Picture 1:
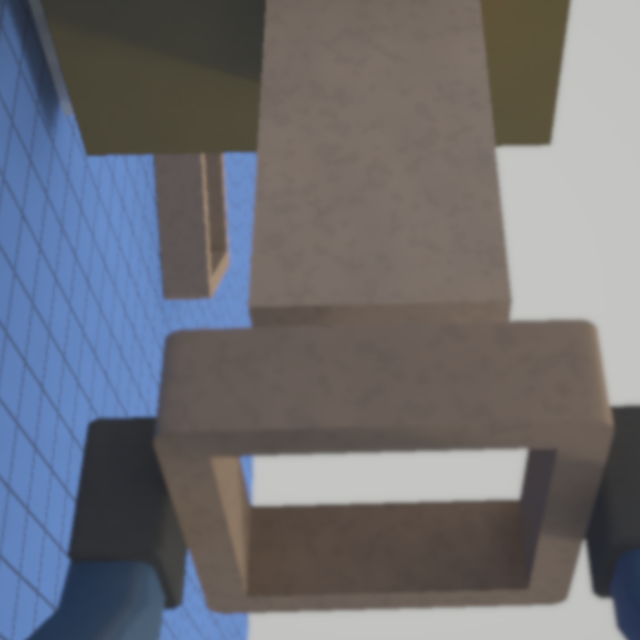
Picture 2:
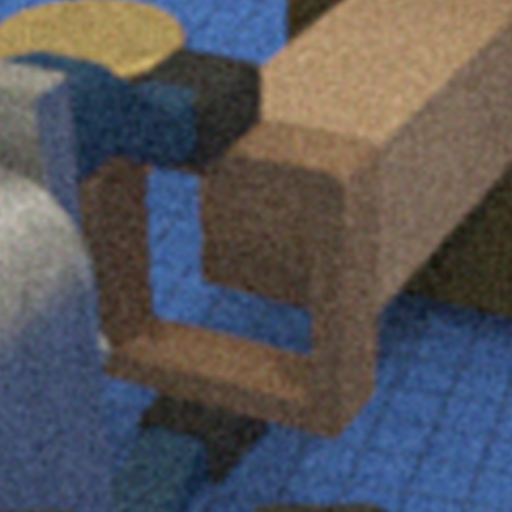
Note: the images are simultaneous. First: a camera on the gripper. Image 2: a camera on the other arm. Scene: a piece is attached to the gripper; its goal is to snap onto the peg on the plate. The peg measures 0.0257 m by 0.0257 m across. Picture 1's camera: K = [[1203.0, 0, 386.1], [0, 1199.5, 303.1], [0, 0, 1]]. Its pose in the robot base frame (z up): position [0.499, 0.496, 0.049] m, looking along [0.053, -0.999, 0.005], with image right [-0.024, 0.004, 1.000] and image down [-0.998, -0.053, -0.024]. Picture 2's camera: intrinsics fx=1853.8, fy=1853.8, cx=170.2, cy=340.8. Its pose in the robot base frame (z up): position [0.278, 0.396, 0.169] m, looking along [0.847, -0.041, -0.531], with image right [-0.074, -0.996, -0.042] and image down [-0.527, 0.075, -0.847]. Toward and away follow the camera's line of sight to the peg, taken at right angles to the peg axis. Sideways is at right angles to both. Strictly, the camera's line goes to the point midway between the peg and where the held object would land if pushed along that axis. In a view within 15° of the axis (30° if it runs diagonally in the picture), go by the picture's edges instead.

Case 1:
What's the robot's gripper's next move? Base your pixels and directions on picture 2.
It's lined up and straight, so push it straight on.
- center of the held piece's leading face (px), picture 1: (383, 433)
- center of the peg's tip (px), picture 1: (381, 377)
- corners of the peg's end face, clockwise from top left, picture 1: (247, 306), (512, 300), (495, 437), (270, 442)
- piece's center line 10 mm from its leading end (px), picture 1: (386, 523)
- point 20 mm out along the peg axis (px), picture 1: (386, 551)
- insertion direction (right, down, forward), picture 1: [-0.02, -0.79, 0.61]
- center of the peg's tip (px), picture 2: (281, 222)
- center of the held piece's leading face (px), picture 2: (245, 244)
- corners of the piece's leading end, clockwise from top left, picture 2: (112, 86), (382, 139), (376, 401), (128, 335)
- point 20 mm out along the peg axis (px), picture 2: (209, 289)
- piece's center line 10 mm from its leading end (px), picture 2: (209, 279)
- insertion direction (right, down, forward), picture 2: [0.50, -0.48, 0.72]
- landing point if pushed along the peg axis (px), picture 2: (272, 219)
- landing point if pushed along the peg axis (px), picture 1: (382, 370)
